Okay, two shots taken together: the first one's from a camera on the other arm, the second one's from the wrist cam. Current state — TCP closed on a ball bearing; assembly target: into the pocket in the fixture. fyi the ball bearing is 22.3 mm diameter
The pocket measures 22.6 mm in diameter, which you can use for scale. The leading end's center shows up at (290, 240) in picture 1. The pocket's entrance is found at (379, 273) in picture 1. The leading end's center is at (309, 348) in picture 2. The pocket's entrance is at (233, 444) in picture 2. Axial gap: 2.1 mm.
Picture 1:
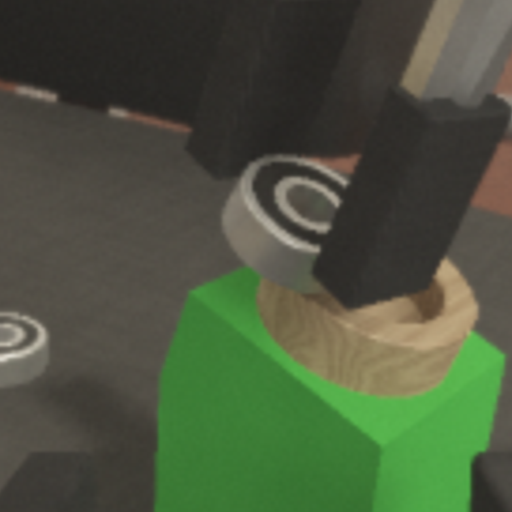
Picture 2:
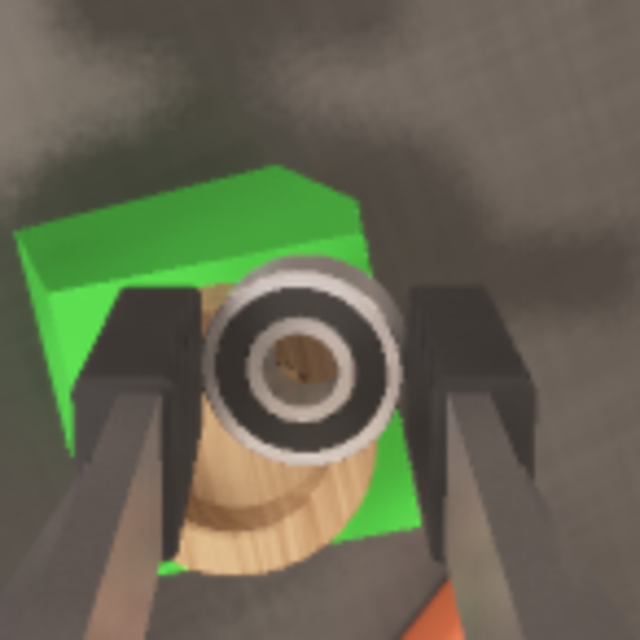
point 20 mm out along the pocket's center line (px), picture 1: (428, 168)
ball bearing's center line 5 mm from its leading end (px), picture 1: (304, 216)
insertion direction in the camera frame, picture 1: [-0.32, 0.74, 0.59]
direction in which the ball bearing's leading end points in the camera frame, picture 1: [-0.40, 0.64, 0.65]
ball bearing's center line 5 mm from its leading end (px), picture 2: (303, 362)
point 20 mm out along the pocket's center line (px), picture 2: (223, 520)
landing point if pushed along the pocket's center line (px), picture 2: (309, 342)
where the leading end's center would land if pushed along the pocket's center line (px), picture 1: (286, 251)
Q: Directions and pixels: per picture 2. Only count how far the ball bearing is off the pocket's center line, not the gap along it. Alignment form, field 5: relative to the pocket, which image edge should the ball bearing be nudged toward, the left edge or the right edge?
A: Left edge
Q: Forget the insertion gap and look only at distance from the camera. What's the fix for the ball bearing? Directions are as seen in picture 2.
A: Move it away from the camera.
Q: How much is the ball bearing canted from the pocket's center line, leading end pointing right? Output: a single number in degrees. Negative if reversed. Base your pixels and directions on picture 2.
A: 8
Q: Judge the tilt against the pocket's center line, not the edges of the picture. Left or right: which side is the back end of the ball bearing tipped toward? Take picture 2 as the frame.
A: Left
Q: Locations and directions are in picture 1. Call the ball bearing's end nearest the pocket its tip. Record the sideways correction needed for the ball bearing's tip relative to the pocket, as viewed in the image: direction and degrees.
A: Right, 7°
